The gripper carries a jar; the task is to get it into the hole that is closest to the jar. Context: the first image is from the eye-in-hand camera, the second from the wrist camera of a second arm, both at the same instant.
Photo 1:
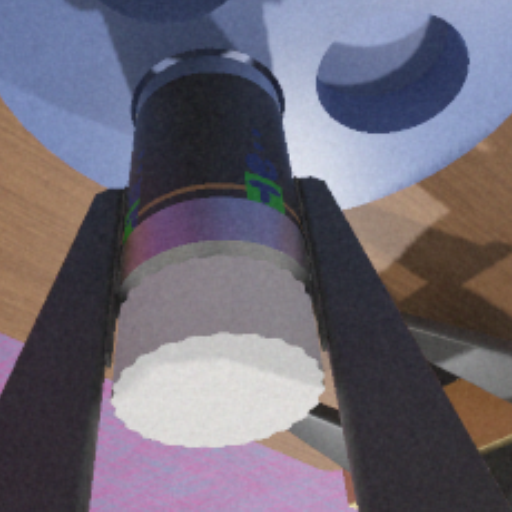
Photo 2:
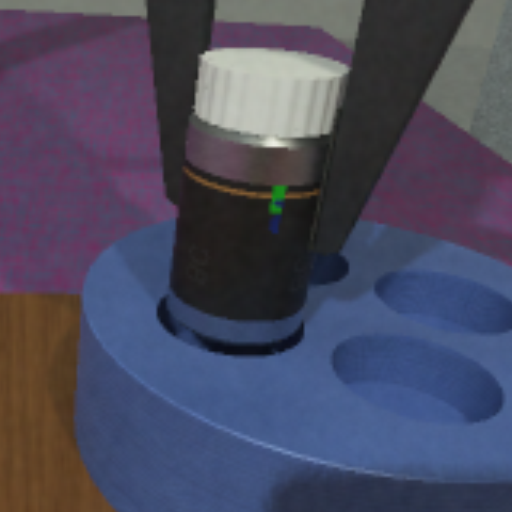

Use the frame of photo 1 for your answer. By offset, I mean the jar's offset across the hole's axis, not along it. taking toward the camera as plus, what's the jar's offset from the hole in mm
+1 mm
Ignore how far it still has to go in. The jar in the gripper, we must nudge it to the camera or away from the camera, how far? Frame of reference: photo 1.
Away from the camera, 1 mm.
